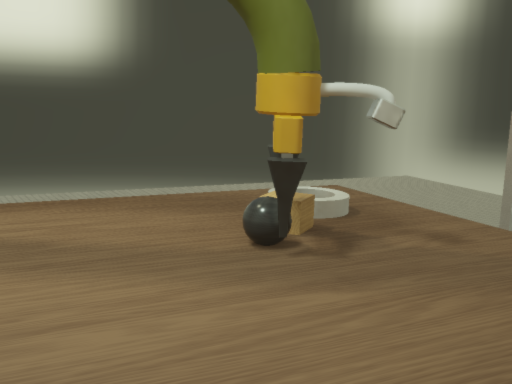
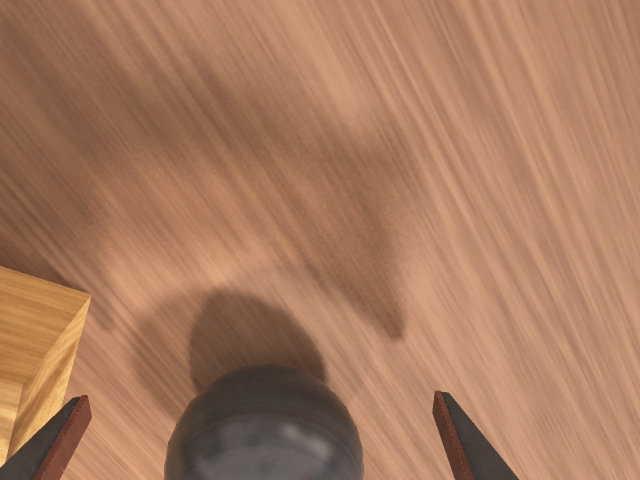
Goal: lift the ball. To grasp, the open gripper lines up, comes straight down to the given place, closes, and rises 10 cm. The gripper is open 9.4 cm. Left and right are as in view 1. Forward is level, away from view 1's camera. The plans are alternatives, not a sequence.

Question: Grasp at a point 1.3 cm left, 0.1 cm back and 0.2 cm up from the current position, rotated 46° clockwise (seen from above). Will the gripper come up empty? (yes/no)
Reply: no

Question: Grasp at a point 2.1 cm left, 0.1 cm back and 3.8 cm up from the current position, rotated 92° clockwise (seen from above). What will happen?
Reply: The fingers miss it, and close on air.

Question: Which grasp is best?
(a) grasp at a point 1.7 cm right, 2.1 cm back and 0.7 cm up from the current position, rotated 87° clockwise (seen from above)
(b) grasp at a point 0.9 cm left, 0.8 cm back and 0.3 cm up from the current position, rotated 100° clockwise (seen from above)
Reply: (b)

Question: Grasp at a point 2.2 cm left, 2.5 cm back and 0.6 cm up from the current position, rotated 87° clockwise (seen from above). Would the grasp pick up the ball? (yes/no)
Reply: no

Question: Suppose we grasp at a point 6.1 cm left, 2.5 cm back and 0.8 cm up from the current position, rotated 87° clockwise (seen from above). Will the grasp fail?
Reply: Yes.

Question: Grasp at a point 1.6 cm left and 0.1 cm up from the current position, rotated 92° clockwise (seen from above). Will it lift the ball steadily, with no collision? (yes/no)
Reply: yes

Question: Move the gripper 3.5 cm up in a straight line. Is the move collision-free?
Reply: Yes.

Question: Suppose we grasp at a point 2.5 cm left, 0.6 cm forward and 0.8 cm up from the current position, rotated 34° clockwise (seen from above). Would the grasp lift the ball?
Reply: Yes.

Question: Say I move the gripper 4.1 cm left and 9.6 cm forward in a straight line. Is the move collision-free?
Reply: No
